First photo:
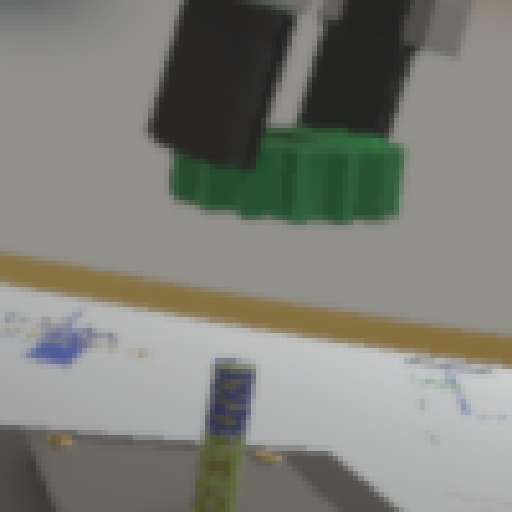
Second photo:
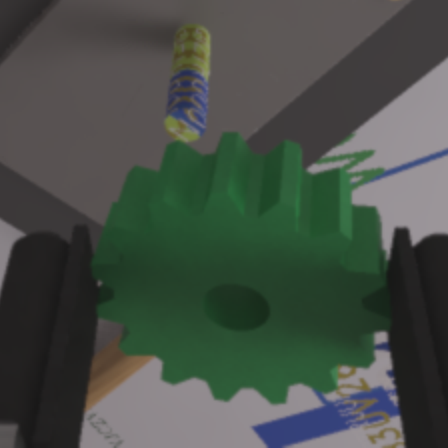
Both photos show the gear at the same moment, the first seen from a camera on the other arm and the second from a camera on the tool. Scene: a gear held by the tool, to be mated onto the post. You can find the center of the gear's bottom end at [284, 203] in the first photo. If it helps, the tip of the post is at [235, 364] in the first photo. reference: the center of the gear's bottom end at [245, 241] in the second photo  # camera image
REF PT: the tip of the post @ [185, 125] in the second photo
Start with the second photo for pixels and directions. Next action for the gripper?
Tilt the gear's rear end 7 degrees right, pivoting on its leading end. Shift the gear 10.6 mm left and 1.9 mm away from the camera. Then push it straight on.
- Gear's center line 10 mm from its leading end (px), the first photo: [289, 147]
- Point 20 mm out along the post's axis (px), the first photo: [254, 251]
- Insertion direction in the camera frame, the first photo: [-0.16, 0.99, -0.01]
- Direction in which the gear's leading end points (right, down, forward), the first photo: [-0.09, 0.99, 0.09]
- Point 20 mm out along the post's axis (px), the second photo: [178, 206]
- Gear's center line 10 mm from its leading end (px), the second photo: [237, 296]
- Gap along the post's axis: 28.3 mm
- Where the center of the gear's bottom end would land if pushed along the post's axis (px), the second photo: [243, 119]
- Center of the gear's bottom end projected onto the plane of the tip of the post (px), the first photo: [259, 356]
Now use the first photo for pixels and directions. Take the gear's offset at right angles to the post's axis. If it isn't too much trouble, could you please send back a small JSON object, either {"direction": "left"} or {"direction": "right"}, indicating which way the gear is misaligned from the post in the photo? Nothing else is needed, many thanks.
{"direction": "right"}
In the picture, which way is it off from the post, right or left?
right
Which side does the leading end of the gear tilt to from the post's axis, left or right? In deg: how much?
Right, 4 degrees
